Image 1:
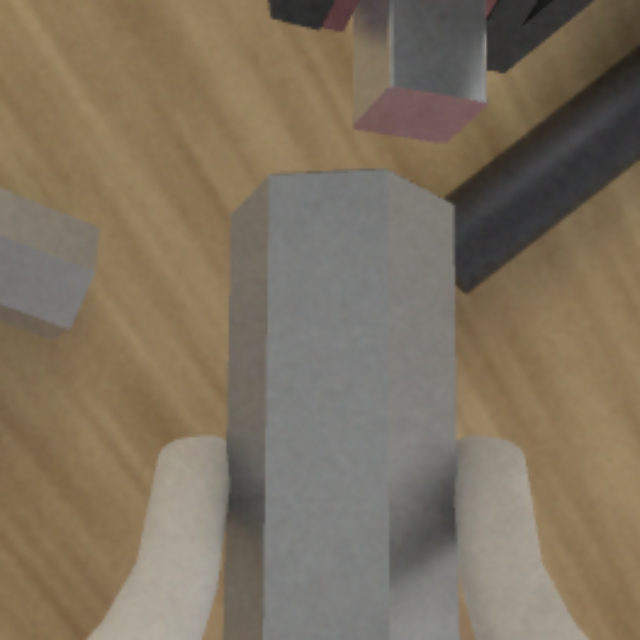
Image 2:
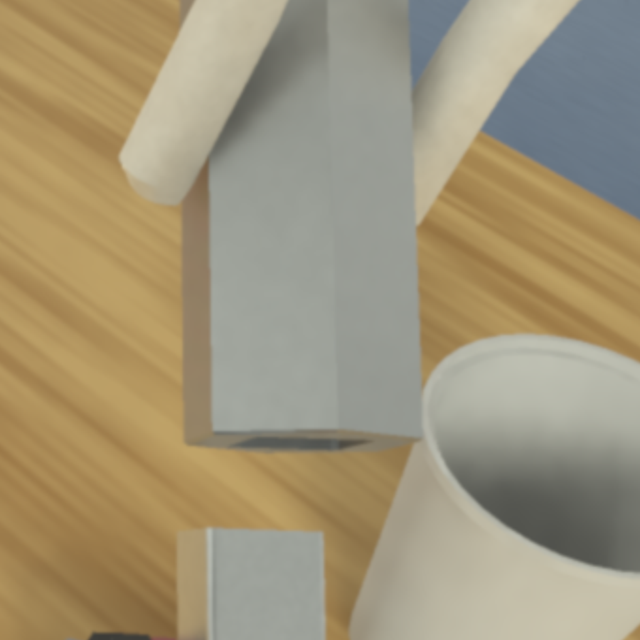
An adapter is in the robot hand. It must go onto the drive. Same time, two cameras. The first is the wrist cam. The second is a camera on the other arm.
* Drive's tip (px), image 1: [418, 116]
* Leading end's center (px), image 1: [341, 207]
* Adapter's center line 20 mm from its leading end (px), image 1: [340, 425]
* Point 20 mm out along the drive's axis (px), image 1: [420, 332]
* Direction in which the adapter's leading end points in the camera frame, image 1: [0.00, -0.98, 0.21]
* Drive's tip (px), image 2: [247, 531]
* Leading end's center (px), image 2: [298, 443]
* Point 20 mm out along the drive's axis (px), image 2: [243, 295]
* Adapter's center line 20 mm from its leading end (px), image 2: [293, 218]
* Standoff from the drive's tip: 7.9 mm
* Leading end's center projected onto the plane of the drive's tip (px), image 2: [300, 535]
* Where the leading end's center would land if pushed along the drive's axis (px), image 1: [341, 124]

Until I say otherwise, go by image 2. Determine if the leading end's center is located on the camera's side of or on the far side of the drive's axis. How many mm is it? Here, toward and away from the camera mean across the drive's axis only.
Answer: 5.7 mm to the far side

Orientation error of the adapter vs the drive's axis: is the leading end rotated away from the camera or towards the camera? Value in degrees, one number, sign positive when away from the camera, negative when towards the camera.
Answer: 0

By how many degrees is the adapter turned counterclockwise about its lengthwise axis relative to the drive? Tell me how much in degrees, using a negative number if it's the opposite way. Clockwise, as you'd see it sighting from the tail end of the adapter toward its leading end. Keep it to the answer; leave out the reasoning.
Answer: -2

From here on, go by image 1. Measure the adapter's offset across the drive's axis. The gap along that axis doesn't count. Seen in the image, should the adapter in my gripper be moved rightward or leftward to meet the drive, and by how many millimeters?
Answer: Rightward, 7.0 mm

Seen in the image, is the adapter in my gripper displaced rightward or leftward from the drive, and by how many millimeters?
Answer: Leftward, 7.0 mm
